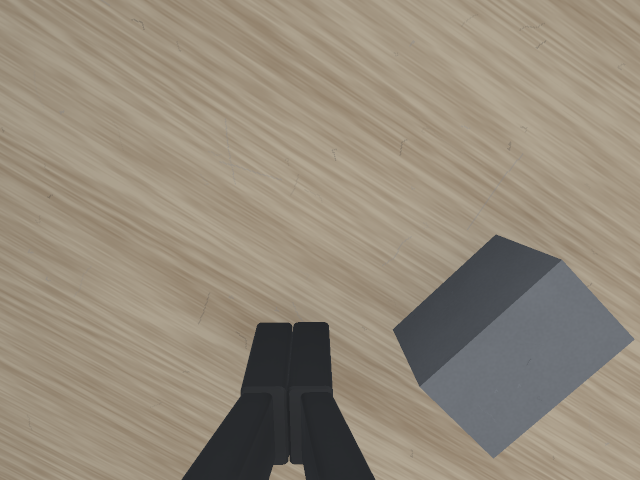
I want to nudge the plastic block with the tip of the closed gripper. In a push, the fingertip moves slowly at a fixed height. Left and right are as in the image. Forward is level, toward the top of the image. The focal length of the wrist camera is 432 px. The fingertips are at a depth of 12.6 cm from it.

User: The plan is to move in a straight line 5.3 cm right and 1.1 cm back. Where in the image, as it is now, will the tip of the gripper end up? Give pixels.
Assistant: [471, 389]

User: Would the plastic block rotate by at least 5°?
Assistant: Yes.

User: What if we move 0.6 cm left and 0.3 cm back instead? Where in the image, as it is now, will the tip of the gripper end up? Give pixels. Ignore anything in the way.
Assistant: [274, 366]
